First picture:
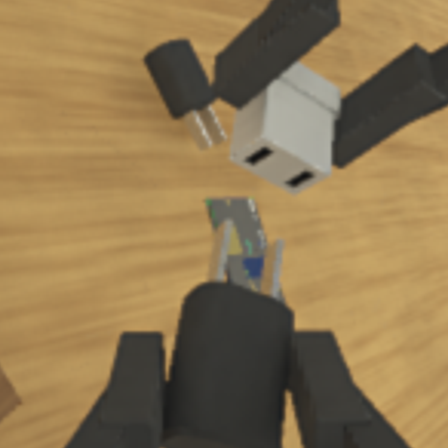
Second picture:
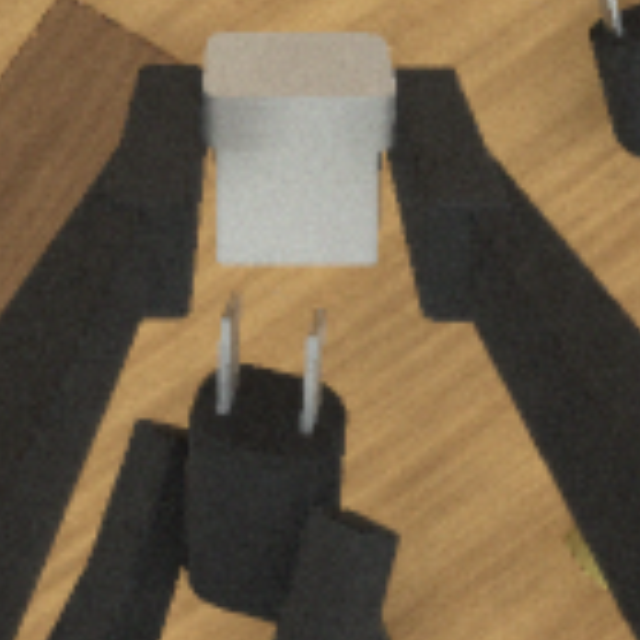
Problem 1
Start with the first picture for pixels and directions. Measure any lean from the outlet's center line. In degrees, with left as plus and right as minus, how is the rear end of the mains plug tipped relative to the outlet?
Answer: +1.7°
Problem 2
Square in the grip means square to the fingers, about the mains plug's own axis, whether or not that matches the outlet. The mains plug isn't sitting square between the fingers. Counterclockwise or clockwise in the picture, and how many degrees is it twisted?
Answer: Clockwise, 22.9°
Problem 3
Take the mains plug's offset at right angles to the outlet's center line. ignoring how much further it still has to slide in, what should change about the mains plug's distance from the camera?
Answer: make it closer
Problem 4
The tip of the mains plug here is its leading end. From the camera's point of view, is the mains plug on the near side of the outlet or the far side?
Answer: The far side.
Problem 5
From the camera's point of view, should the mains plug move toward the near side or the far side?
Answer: Toward the near side.
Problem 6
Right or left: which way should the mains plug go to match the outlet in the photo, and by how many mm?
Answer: Right, 5.2 mm
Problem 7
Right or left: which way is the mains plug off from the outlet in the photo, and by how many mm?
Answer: Left, 5.2 mm
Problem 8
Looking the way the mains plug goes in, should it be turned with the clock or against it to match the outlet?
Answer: With it
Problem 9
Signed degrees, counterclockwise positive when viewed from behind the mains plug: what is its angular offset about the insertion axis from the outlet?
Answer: +13.5
